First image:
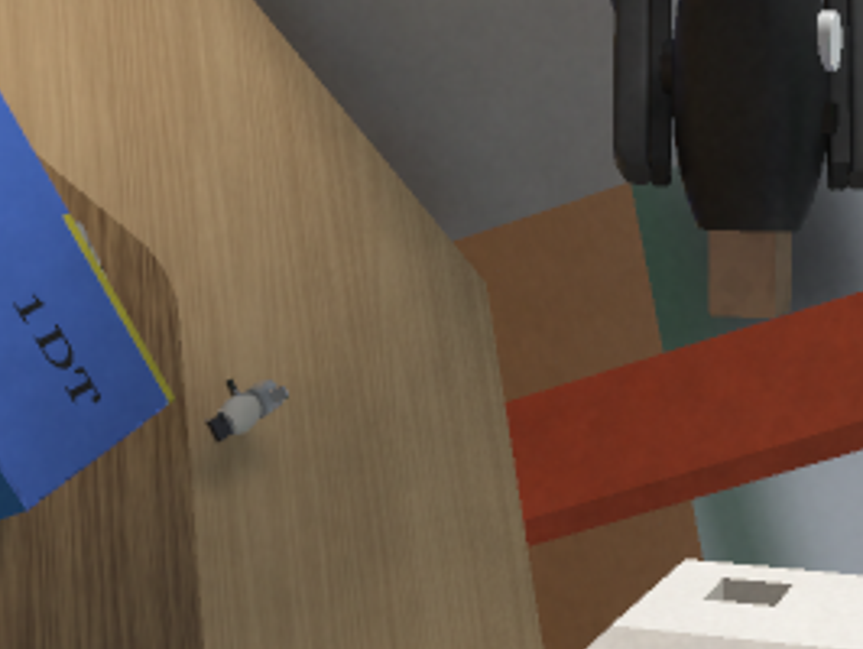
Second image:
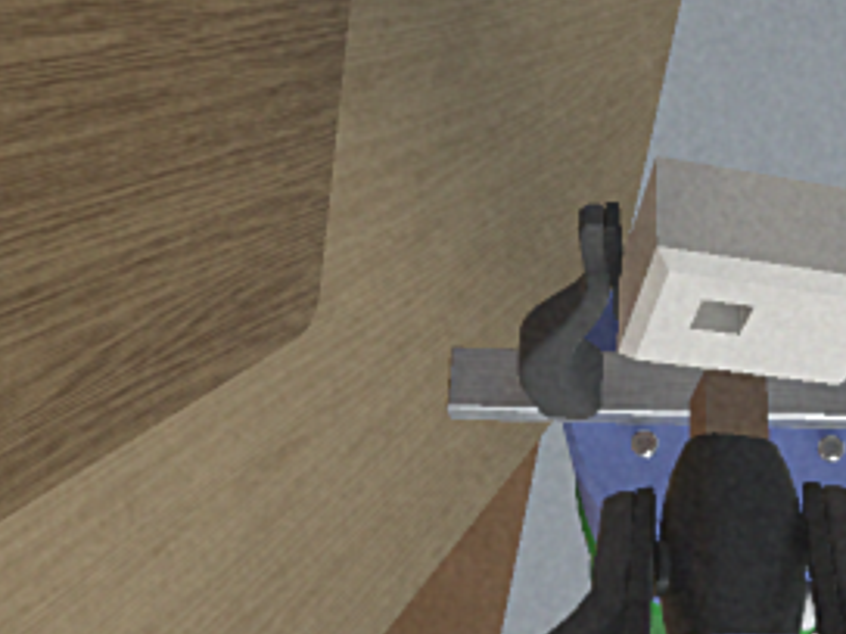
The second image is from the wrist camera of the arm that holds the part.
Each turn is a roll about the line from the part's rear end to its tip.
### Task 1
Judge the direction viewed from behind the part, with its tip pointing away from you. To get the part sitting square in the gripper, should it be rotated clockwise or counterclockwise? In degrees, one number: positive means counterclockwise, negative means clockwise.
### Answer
+16
